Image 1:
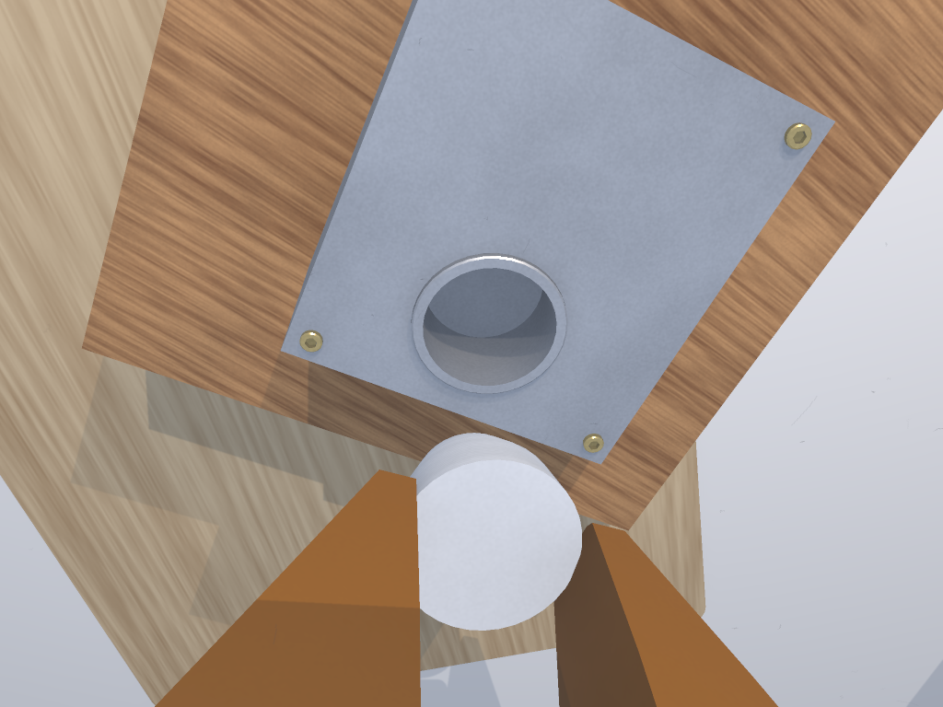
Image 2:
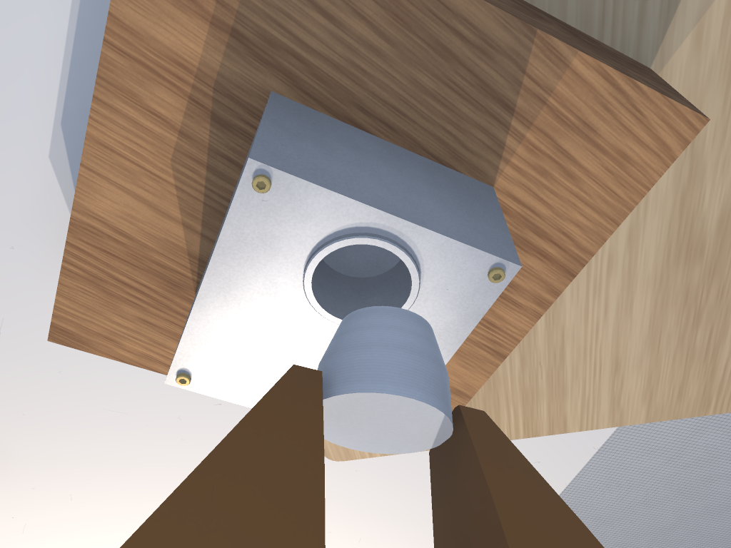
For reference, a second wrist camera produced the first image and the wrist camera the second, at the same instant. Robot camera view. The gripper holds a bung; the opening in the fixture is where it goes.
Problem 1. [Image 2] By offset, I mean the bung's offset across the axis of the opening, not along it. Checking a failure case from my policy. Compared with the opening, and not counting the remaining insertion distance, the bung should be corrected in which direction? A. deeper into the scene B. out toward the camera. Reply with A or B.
A
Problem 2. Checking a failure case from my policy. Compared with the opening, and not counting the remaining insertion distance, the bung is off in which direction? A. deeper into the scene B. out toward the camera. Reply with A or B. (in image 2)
B
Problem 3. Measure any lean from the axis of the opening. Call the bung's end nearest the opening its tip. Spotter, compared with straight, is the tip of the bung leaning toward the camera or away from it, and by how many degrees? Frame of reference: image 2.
Toward the camera, 15°
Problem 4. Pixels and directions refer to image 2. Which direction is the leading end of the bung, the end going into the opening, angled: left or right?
right
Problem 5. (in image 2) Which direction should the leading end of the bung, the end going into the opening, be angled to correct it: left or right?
left
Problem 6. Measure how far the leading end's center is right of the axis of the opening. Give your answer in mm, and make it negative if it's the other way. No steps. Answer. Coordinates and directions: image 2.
6
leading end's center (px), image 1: [470, 486]
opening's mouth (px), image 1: [489, 329]
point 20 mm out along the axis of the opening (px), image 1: [496, 377]
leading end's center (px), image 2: [386, 332]
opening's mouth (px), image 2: [361, 285]
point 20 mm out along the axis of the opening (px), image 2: [361, 331]
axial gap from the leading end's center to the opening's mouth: 36 mm
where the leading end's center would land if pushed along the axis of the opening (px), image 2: [382, 245]
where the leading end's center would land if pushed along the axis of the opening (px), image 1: [463, 384]
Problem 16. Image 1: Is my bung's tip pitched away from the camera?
Yes.
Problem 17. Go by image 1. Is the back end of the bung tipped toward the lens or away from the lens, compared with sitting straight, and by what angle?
Toward the lens, 14°
